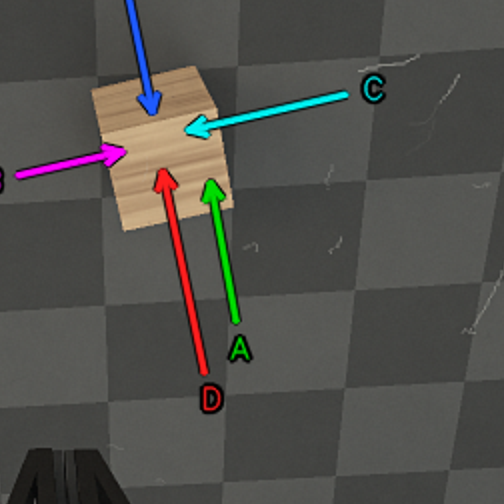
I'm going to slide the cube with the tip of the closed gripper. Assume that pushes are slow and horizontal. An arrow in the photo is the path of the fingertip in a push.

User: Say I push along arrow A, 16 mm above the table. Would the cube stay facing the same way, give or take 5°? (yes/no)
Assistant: no
